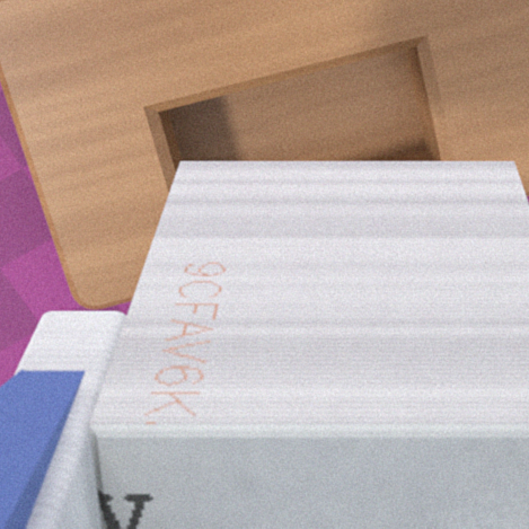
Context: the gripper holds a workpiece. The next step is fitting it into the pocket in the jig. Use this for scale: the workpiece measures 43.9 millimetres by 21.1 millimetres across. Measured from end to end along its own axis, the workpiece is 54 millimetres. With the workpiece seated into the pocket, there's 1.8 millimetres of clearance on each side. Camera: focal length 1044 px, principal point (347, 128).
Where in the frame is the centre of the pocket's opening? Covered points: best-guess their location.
(305, 146)
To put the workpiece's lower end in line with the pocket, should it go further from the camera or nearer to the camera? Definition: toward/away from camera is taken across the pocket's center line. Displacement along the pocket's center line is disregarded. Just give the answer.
Further
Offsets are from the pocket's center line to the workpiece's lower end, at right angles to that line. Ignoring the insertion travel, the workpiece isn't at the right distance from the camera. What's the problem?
It's too close to the camera.
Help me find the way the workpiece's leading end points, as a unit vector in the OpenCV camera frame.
[0.00, -0.39, 0.92]
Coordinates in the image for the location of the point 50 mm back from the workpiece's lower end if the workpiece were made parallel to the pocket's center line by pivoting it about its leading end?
(417, 424)
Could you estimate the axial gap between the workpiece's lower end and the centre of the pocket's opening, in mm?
47.0 mm
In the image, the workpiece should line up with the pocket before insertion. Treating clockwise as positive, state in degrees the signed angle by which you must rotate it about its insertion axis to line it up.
-12.4°
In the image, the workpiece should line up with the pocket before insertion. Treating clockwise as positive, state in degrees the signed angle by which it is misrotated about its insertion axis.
+12.4°
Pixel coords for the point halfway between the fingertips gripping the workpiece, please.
(347, 384)
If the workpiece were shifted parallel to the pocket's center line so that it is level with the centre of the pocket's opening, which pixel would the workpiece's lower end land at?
(313, 137)
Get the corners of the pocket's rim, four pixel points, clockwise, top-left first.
(157, 114), (419, 48), (446, 176), (194, 242)
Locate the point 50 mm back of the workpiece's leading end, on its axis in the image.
(347, 491)
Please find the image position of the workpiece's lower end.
(347, 229)
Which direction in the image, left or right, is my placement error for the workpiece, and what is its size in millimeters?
Right, 1.9 mm
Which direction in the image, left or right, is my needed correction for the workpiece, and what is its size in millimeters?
Left, 1.9 mm
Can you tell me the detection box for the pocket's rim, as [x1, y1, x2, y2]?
[157, 48, 446, 242]
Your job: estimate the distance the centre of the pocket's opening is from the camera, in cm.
18.8 cm
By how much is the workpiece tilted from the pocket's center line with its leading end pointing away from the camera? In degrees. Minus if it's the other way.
-5.6
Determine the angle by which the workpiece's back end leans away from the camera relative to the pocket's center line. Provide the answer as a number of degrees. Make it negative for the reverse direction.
5.6
